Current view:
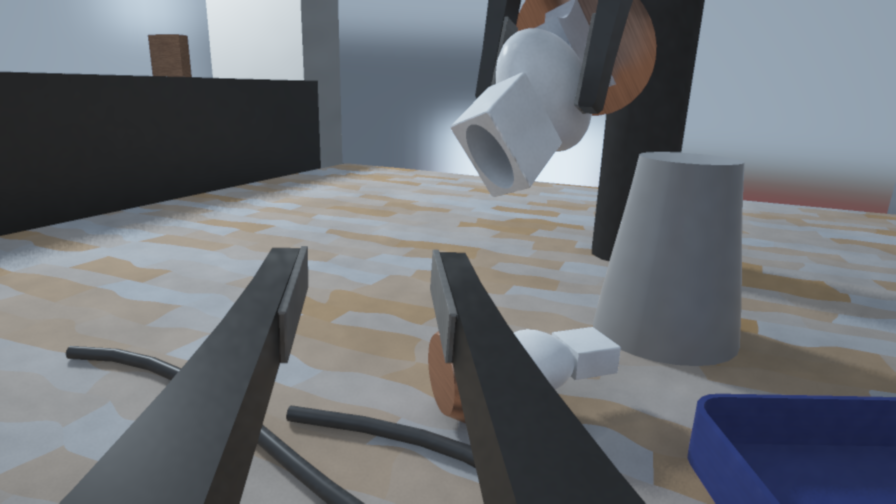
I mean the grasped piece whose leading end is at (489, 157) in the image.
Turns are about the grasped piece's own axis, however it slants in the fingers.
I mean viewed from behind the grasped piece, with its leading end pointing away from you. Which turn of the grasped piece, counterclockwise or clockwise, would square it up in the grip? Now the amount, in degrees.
Counterclockwise, 22.9°
